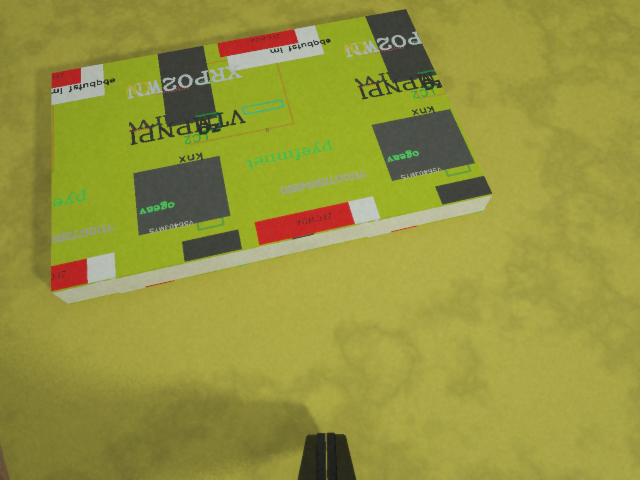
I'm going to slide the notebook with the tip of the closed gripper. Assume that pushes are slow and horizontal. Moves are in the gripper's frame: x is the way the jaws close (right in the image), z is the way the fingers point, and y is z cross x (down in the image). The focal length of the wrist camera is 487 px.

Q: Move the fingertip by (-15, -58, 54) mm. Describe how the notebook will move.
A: It slides along with almost no turn.

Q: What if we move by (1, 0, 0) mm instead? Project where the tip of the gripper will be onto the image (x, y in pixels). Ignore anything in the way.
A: (329, 444)

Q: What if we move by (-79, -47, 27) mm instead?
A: (25, 231)

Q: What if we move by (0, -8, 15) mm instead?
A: (325, 382)
